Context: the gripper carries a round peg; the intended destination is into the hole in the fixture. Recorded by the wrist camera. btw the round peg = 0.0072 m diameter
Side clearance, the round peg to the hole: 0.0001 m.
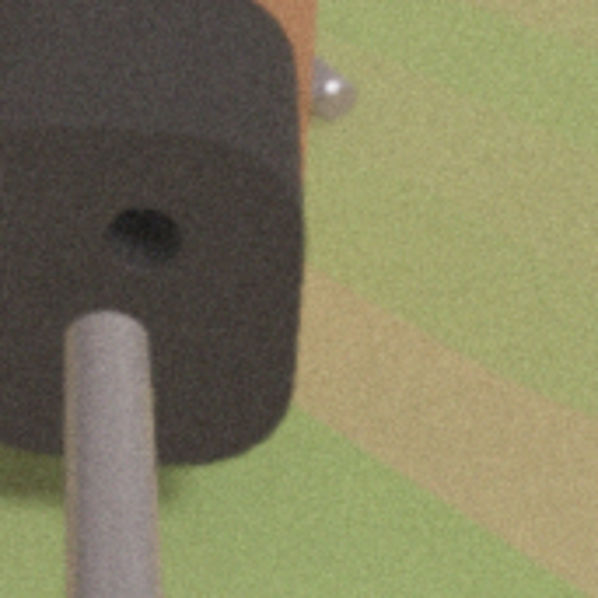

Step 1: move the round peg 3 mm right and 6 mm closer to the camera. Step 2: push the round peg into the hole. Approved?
No. That move goes the wrong way. Tilt the round peg's tail end 5.1° left and 3.5° closer to the camera, pivoting on its tip. Shift the round peg 3 mm right and 6 mm farther from the camera. Then guide it straight in.
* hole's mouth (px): (143, 240)
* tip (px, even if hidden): (105, 337)
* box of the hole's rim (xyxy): [105, 209, 181, 270]
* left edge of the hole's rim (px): (105, 236)
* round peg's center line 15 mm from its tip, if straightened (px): (93, 453)
